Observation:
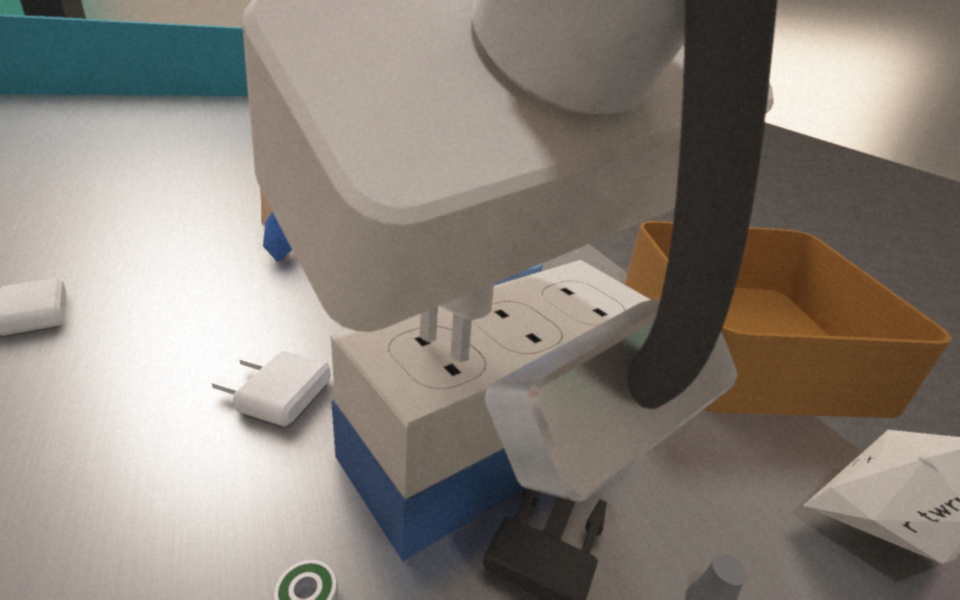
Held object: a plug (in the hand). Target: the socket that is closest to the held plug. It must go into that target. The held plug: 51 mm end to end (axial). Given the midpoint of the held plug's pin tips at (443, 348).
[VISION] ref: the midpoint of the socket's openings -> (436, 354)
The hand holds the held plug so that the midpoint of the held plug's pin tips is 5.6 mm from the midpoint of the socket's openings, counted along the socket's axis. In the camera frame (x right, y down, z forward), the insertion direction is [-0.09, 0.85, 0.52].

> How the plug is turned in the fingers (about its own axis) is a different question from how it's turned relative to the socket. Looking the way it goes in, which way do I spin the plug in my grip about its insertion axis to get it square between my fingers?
Clockwise
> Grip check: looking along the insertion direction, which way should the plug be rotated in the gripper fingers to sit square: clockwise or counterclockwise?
Clockwise
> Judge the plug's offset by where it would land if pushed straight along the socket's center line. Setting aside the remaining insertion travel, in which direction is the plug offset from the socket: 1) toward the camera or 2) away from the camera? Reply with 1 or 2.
1
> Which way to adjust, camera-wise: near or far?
Far.
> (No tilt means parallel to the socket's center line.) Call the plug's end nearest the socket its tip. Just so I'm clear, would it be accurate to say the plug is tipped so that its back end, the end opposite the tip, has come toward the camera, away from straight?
No
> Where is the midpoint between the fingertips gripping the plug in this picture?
(449, 276)
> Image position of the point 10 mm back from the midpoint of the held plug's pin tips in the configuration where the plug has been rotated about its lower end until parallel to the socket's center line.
(444, 327)
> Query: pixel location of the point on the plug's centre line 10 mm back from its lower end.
(444, 324)
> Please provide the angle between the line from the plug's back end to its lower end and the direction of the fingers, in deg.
45
